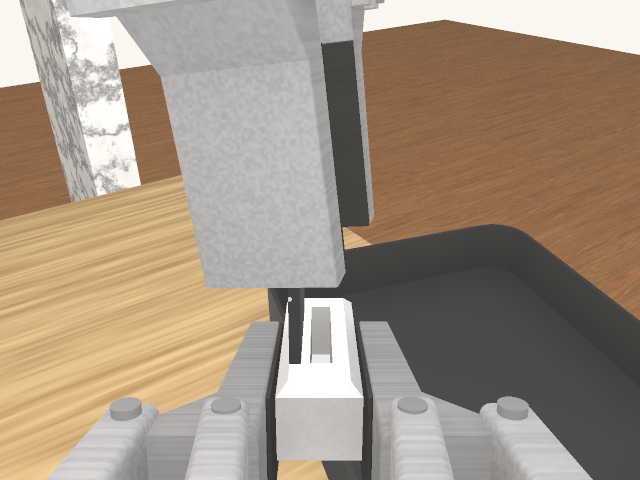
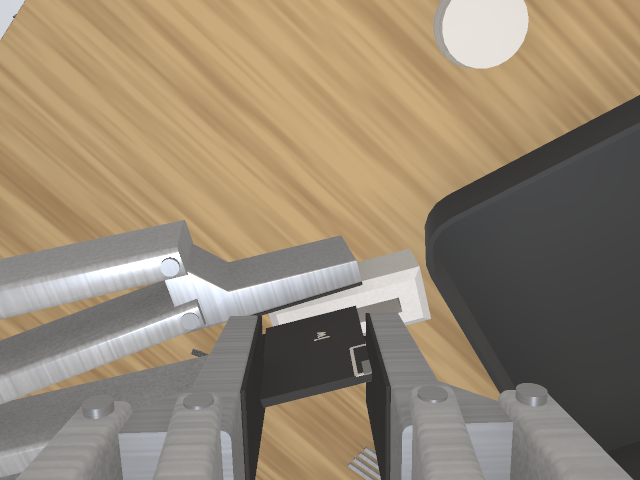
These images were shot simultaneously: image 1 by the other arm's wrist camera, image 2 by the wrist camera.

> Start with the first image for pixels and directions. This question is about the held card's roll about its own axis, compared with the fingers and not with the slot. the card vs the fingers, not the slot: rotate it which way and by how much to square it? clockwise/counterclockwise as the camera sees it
clockwise, 13°

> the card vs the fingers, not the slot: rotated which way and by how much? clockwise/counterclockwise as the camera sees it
counterclockwise, 13°

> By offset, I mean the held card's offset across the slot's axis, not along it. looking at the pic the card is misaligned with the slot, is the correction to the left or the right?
to the right

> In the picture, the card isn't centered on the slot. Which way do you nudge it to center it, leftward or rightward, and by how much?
Rightward, 5 mm

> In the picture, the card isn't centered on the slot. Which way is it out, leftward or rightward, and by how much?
Leftward, 5 mm

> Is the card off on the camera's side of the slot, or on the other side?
the camera's side

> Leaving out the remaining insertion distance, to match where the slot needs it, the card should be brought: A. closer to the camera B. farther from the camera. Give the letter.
B
